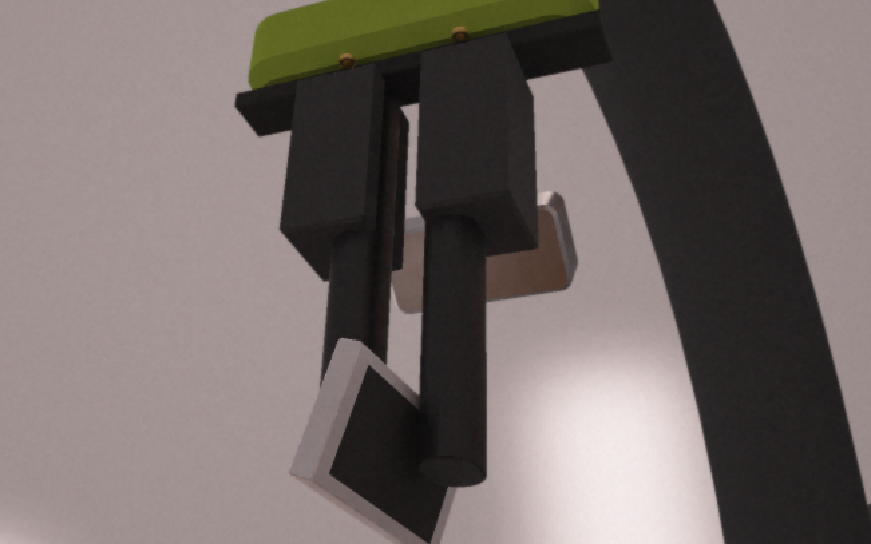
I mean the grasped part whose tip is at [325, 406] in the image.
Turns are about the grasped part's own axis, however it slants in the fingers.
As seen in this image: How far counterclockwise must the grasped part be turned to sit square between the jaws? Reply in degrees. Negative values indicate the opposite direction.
18.0

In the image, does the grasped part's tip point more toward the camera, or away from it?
Toward
